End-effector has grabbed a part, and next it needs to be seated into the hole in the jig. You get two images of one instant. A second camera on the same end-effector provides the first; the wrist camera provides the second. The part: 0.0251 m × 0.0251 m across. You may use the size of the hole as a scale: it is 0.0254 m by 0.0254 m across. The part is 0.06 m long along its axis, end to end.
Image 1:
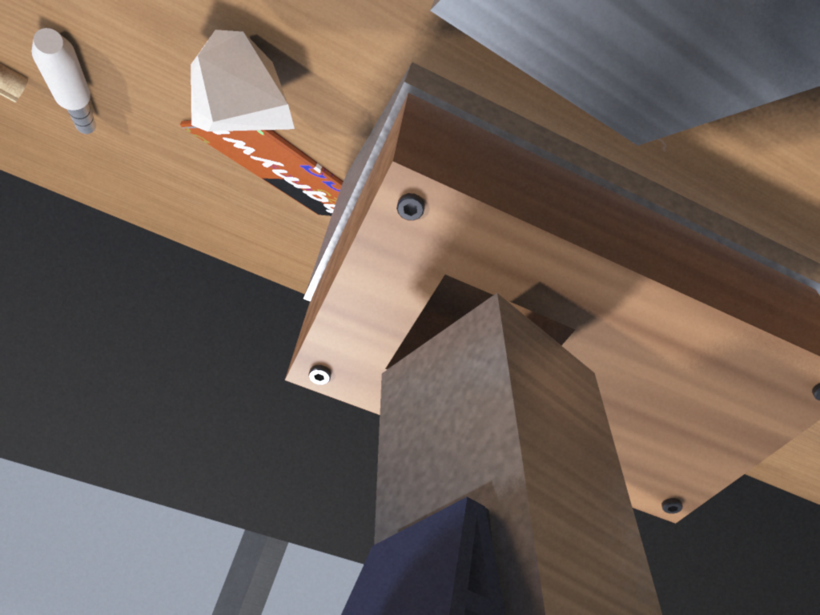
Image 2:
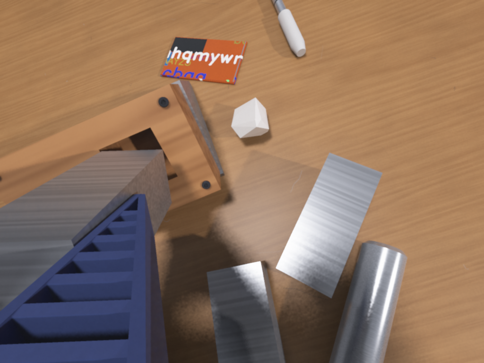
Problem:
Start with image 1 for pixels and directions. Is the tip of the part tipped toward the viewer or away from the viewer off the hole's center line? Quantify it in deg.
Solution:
toward, 3°
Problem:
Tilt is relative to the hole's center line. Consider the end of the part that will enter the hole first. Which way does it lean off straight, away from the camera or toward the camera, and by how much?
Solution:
Toward the camera, 3°
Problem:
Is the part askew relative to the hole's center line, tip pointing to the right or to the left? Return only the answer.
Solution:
left
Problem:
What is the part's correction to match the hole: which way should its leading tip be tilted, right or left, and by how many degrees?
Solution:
Right, 5 degrees
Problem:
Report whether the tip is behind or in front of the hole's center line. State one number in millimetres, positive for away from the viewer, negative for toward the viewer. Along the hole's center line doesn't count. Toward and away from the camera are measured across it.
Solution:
-3
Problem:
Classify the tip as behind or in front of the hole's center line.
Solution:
in front
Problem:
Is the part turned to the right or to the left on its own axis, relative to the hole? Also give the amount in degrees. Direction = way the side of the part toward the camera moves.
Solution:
right, 20°
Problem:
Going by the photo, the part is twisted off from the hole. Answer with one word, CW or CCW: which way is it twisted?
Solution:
CW
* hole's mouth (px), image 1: [476, 350]
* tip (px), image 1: [488, 373]
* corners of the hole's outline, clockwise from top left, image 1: [445, 274], [575, 329], [502, 413], [385, 368]
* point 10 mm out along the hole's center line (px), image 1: [475, 390]
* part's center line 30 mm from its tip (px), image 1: [508, 541]
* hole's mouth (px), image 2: [139, 163]
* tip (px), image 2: [138, 178]
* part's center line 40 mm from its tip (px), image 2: [85, 233]
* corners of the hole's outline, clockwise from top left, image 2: [98, 149], [150, 127], [177, 176], [130, 196]
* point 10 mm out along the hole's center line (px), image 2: [133, 170]
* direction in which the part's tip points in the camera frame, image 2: [-0.03, -0.41, 0.91]
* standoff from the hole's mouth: 9 mm
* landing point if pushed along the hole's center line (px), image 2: [144, 171]
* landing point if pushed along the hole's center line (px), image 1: [487, 335]
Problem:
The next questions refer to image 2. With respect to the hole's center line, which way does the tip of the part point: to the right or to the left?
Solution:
right
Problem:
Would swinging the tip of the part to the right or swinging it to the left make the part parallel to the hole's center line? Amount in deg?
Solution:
left, 5°
